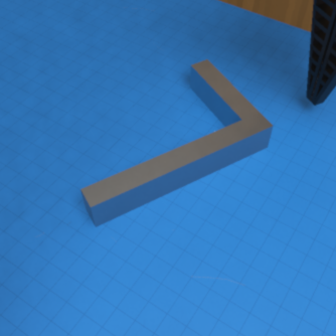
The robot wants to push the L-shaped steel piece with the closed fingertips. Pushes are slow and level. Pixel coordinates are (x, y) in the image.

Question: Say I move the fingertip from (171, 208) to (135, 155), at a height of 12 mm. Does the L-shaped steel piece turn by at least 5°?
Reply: Yes.
